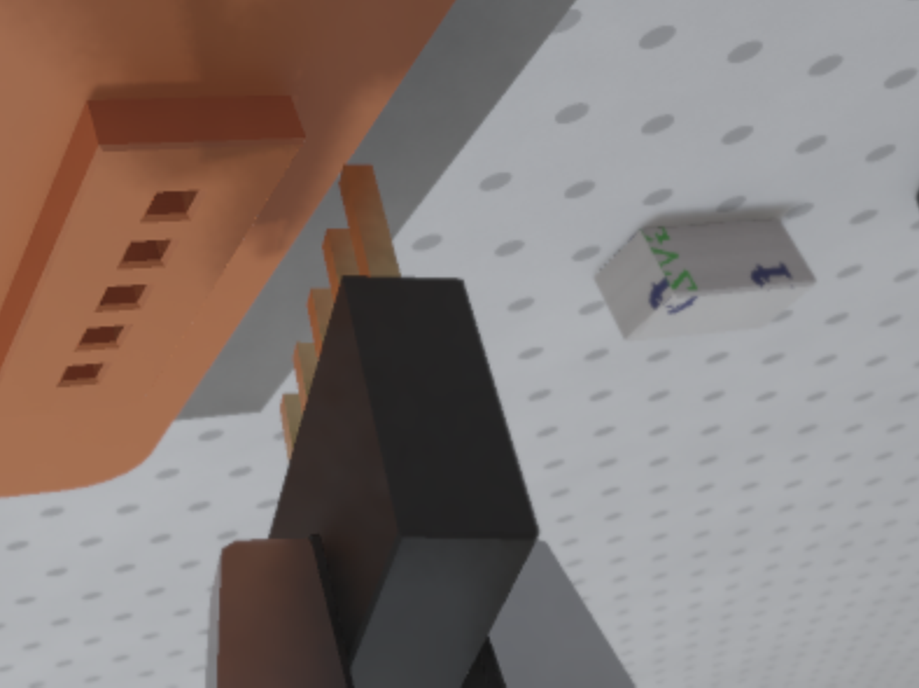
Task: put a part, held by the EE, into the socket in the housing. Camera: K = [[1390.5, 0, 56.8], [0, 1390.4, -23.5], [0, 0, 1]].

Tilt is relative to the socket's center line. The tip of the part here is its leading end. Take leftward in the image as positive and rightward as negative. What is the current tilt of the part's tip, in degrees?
-8°

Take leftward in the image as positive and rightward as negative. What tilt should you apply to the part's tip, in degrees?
8°

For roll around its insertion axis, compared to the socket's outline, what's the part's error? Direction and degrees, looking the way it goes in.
Counterclockwise 9°

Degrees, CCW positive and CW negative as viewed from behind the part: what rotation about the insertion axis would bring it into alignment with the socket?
-9°

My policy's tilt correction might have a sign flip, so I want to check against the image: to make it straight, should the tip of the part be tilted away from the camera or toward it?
The tip should be tilted toward the camera.

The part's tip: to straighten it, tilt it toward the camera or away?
Toward, by 13°.

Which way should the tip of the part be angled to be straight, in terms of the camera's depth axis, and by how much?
Toward the camera, 13°

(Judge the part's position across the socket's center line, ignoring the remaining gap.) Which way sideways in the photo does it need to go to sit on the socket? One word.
left

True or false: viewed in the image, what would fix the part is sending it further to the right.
False

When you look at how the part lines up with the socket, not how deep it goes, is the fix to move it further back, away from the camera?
Yes
